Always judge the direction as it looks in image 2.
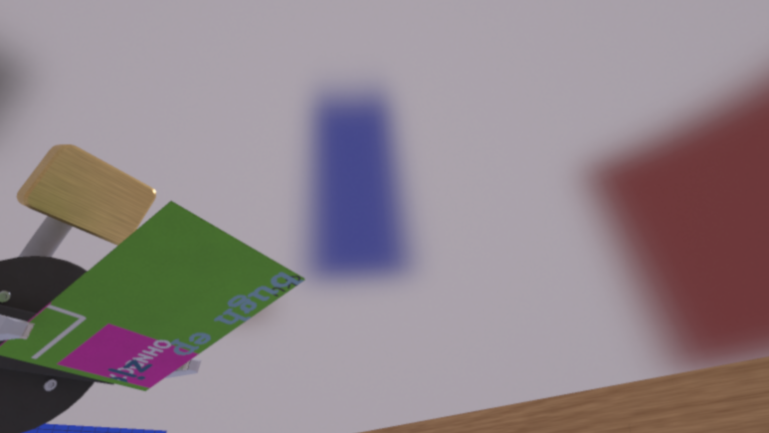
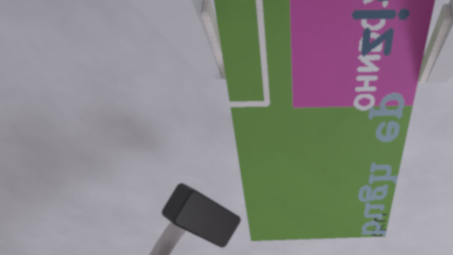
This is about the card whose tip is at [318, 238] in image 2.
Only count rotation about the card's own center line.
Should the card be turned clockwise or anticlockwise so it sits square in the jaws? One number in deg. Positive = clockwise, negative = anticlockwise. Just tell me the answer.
5
